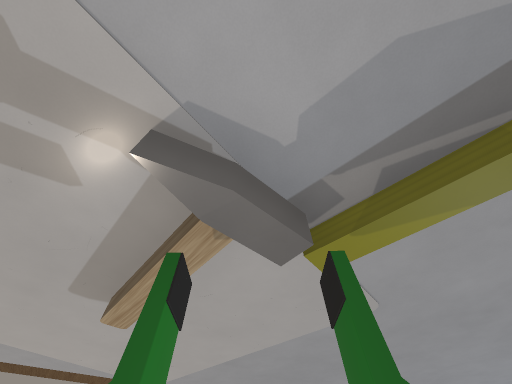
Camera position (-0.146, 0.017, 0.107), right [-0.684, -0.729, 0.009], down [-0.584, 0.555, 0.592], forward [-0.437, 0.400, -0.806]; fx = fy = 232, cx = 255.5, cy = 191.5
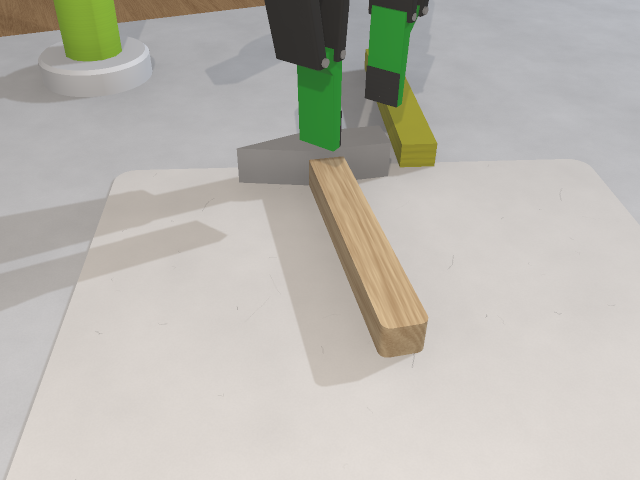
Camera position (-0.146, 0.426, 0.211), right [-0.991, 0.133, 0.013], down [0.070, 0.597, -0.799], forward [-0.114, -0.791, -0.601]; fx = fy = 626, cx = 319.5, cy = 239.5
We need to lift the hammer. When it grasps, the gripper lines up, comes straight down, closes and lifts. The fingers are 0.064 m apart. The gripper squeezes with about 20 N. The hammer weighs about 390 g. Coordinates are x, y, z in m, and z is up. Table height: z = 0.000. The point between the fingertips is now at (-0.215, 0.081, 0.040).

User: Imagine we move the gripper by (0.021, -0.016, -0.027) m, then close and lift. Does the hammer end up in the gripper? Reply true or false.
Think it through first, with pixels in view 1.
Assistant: Open fingertips: (186, 191) and (314, 189)
Their height above the table: 0.012 m
Way in: a finger hits the hammer at (174, 185).
Answer: false

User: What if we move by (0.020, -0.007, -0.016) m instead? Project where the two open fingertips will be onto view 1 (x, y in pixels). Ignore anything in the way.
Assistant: (171, 216) and (304, 215)

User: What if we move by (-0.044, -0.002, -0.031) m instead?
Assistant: (254, 256) and (350, 255)
